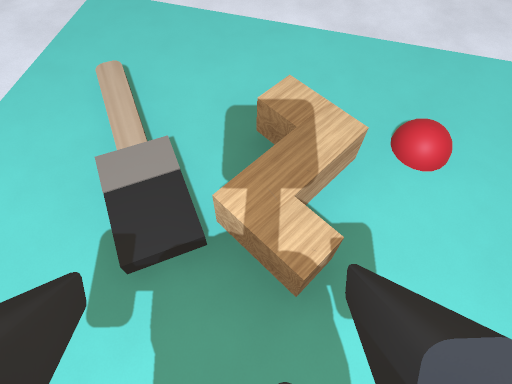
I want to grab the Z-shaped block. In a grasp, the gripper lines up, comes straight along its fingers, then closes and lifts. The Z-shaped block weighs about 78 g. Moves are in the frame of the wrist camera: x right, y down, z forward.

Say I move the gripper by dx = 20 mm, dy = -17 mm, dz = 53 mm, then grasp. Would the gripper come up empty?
No

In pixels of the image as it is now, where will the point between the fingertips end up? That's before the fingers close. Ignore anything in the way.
[269, 223]

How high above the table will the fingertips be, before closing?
20 mm

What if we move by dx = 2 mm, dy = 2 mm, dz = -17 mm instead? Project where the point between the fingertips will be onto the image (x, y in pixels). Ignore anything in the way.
[217, 306]

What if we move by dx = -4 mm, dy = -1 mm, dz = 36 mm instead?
[217, 261]

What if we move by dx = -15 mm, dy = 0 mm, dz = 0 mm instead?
[173, 285]

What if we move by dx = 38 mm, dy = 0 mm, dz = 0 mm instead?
[323, 285]

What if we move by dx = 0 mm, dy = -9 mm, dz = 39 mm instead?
[226, 244]

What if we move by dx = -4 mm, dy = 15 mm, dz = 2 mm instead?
[206, 324]

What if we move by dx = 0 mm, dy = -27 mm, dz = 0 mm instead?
[216, 209]
